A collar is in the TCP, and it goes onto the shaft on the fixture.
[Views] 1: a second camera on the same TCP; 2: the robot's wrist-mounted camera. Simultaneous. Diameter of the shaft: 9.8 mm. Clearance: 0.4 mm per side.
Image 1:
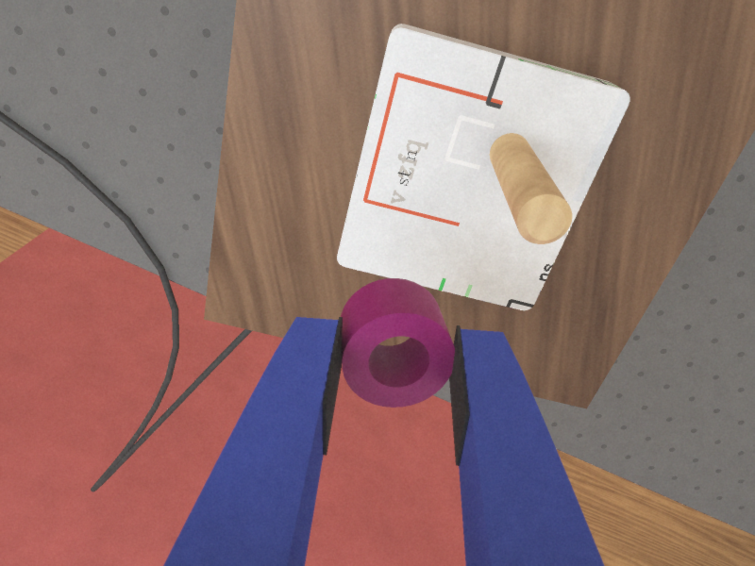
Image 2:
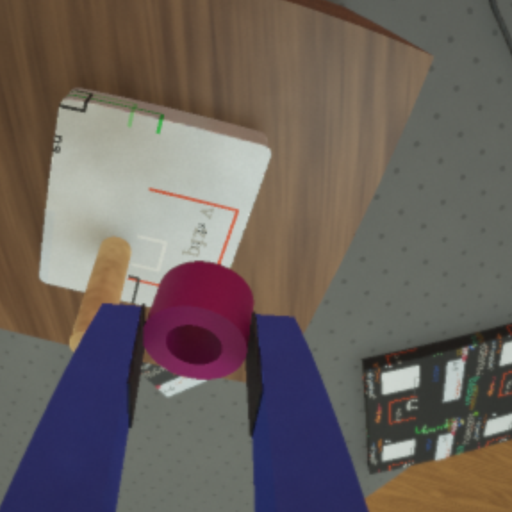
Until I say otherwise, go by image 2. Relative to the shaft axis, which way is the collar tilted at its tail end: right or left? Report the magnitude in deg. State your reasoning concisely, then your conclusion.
Leading end at (205, 298)
10 mm back along its center line: (196, 333)
If it were straight, that would be at (204, 332)
The difference has a component of 7.3 px left
At about 5.28 px/mm, that's 7.3 / 5.28 = 1.4 mm
Its tail end leans asin(1.4 / 10) = 8° that way, so its leading end points right
=> Left, 8°

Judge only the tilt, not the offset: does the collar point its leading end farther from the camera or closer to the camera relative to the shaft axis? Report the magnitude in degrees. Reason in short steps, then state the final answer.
If it were straight, the collar would be seen about 39° from end-on
It's seen about 43° from end-on
Its tail end leans 43 - 39 = 4° farther from the camera, so its leading end points closer to the camera
=> Closer, 4°

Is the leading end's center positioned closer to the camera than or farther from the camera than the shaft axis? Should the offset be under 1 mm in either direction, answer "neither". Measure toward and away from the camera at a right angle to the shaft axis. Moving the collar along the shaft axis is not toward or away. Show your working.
Image 2: leading end at (205, 298), shaft at (88, 350)
Image 1: leading end at (390, 322), shaft at (546, 223)
Let g be the gap along the axis, d the offset away from image 2's camera, and s the offset to the right in image 2
s ≈ 23.6 mm
In image 2 it looks -16.1 mm out along the axis: 0.73 g + 0.68 d - 0.09 s = -16.1
In image 1 it looks 3.7 mm out along the axis: 0.46 g - 0.66 d - 0.6 s = 3.7
Solving: g = 3.7 mm, d = -24.5 mm
=> Closer

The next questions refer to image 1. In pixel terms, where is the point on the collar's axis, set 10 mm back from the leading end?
(396, 352)

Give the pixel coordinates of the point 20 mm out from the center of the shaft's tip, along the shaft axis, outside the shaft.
(574, 278)

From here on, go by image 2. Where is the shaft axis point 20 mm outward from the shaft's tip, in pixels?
(71, 416)

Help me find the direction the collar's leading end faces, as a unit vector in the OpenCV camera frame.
[0.21, -0.62, 0.76]

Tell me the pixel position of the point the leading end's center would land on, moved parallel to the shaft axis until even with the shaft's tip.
(206, 287)

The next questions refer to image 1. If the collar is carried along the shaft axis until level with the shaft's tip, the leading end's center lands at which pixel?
(391, 312)
